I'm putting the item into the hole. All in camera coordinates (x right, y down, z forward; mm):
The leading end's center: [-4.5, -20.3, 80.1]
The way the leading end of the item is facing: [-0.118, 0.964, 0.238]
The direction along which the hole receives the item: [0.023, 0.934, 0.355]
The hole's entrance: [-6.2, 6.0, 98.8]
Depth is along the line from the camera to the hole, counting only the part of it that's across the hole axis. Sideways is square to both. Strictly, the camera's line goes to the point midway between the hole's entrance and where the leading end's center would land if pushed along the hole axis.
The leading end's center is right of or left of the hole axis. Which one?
Right
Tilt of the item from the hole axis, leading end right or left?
Left
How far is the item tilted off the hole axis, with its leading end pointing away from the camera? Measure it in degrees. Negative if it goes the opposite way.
-6
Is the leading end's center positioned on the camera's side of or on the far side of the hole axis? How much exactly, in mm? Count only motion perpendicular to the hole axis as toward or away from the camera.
Camera's side, 8.3 mm
